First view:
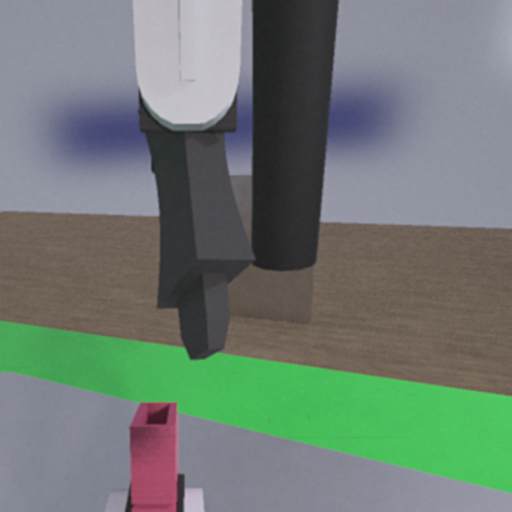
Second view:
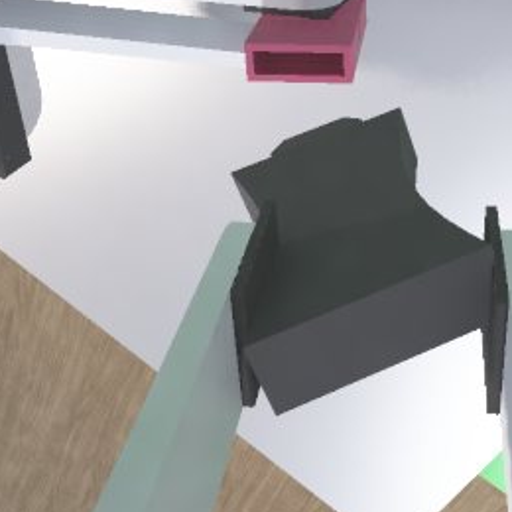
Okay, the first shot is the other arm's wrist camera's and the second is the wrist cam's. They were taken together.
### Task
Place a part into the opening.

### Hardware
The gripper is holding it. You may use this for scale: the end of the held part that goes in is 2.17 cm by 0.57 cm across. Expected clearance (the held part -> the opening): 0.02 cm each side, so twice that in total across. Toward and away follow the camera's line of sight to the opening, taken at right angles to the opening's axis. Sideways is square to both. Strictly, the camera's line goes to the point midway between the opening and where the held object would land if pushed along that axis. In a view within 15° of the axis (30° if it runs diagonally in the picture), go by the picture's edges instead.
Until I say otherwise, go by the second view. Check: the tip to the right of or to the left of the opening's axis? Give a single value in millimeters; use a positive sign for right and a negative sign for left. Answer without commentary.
9.6

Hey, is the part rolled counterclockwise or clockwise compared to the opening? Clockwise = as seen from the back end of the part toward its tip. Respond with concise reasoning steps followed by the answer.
Across its tip, its midline runs from [286, 147] to [346, 124]
Matched to the opening, that would run from [284, 138] to [348, 132]
So it's rolled about 17° counterclockwise
So: Counterclockwise

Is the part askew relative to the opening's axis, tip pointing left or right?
Left

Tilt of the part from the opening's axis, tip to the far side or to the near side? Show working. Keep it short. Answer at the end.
Tip at [316, 135]
50 mm back along its center line: [353, 244]
If it were straight, that would be at [276, 272]
The difference has a component of 42.4 px to the near side
At about 4.63 px/mm, that's 42.4 / 4.63 = 9.2 mm
Its back end leans asin(9.2 / 50) = 11° that way, so its tip points to the far side
So: Far side

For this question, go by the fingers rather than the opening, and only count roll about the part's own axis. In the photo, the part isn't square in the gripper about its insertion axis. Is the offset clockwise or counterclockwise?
Counterclockwise

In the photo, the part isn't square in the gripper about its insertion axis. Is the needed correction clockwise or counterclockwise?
Clockwise

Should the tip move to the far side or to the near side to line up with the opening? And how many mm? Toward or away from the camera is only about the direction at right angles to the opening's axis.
Near side, 9.6 mm

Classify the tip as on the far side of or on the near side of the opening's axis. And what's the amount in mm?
Far side, 9.6 mm

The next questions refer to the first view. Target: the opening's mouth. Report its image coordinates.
[156, 412]

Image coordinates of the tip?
[206, 354]

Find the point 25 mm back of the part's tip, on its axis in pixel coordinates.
[196, 256]

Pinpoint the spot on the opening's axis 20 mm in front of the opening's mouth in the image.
[154, 329]

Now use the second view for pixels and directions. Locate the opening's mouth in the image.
[298, 63]

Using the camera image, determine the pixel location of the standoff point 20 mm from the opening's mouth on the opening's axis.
[283, 99]

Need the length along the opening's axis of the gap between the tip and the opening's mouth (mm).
13.5 mm

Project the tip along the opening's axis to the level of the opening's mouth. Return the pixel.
[324, 109]

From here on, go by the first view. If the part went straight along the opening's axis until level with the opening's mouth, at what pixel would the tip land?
[205, 407]
